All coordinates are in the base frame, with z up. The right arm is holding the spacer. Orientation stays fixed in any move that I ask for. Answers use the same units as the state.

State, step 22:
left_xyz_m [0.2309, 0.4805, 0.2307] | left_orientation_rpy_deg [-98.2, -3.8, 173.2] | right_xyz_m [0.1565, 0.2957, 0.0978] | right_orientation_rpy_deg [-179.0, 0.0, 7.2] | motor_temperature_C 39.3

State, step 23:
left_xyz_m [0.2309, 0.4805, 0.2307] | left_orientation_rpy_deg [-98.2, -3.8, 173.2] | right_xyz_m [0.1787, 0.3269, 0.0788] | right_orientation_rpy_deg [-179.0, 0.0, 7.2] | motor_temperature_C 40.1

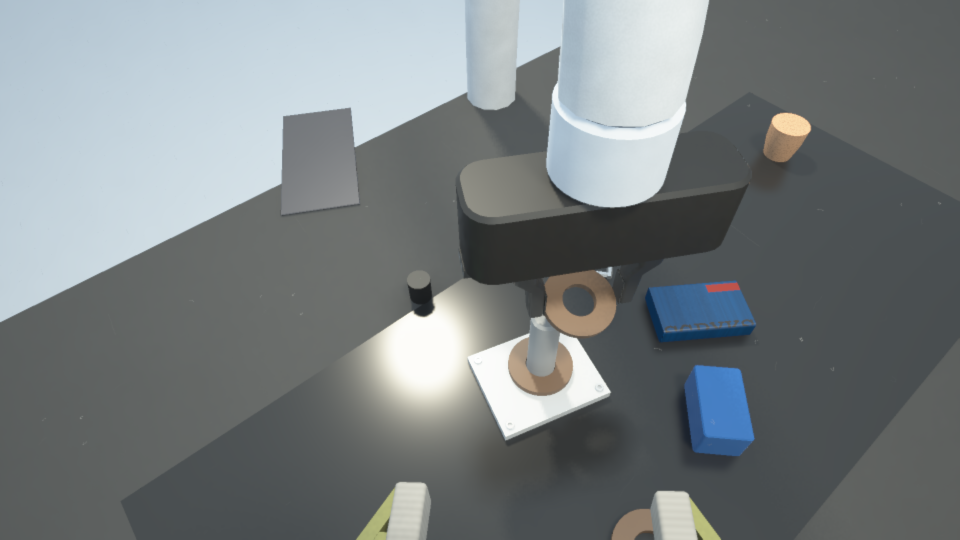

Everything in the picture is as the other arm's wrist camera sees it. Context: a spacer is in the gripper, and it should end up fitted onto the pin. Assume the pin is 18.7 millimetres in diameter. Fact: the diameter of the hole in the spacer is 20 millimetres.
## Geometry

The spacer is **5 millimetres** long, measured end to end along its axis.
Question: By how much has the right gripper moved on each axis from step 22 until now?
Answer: [0.0222, 0.0312, -0.0190]
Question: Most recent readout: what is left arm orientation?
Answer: [-98.2, -3.8, 173.2]
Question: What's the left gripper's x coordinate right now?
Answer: 0.2309 m
